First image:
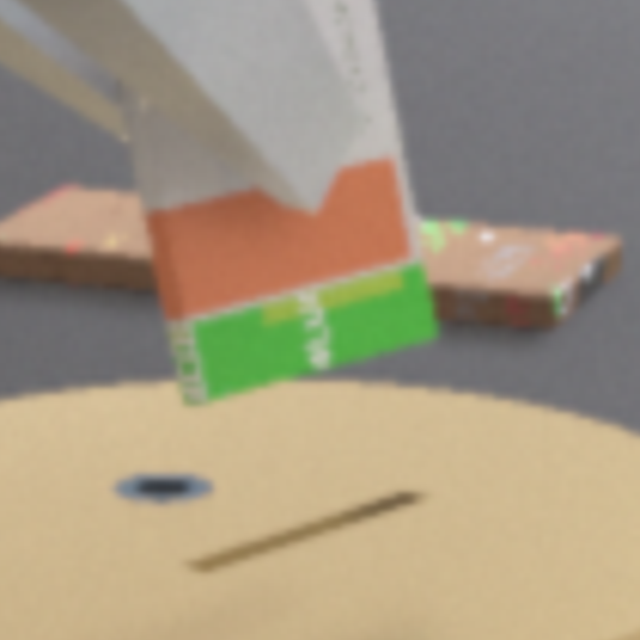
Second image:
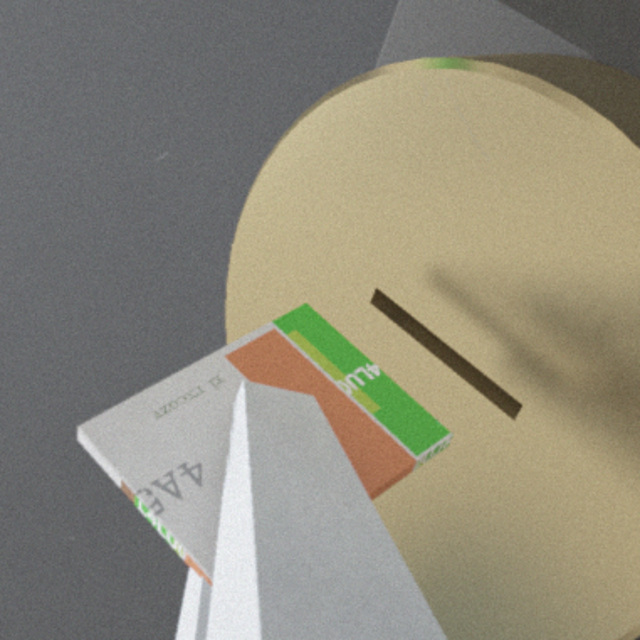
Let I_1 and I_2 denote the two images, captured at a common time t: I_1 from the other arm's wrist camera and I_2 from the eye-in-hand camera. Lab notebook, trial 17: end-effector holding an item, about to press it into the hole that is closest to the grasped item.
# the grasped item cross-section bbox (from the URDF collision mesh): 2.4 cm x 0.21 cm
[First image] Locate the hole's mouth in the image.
x=309, y=530
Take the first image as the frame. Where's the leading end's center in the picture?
x=314, y=371
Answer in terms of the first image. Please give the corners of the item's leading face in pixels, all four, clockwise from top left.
x=184, y=406, x=418, y=339, x=437, y=337, x=203, y=405
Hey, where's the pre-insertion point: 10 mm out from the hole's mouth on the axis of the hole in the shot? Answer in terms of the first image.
x=306, y=397
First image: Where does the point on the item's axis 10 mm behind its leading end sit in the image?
x=286, y=231
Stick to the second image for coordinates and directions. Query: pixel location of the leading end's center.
x=376, y=371
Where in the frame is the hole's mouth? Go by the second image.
x=442, y=351
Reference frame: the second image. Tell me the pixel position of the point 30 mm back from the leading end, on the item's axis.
x=163, y=503
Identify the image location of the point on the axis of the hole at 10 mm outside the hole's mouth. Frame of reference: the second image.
x=391, y=371
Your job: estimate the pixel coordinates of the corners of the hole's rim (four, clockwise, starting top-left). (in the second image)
x=376, y=286, x=523, y=405, x=514, y=421, x=369, y=302
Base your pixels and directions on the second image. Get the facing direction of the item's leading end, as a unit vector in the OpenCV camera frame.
[0.74, -0.45, 0.50]
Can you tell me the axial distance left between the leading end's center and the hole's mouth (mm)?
11.8 mm
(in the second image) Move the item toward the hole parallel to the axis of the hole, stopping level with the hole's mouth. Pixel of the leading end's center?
x=437, y=347
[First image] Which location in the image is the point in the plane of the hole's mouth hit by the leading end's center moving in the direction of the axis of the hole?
x=317, y=527
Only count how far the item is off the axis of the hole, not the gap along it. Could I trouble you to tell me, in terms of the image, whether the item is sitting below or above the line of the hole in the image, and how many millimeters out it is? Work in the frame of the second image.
Above, 0.7 mm
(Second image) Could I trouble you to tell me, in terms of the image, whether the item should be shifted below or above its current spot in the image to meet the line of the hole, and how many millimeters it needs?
Below, 0.7 mm
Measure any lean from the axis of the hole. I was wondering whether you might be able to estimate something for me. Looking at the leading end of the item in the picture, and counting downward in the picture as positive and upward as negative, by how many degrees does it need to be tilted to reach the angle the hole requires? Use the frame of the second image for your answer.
+9°
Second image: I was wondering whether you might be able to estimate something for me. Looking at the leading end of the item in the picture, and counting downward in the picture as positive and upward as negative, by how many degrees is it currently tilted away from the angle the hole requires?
-9°
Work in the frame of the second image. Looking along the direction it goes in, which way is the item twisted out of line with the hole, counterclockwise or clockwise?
It's twisted 2° clockwise out of line.
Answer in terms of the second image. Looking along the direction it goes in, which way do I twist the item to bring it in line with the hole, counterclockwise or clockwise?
Twist it 2° counterclockwise.
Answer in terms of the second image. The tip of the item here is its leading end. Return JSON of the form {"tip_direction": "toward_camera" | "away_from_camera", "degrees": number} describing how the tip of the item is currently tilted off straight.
{"tip_direction": "toward_camera", "degrees": 12}
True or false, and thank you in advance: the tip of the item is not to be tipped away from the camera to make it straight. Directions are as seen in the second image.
False
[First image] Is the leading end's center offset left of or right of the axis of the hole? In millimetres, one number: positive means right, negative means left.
0.6
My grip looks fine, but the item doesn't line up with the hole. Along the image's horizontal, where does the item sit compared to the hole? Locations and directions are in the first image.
To the right of it.
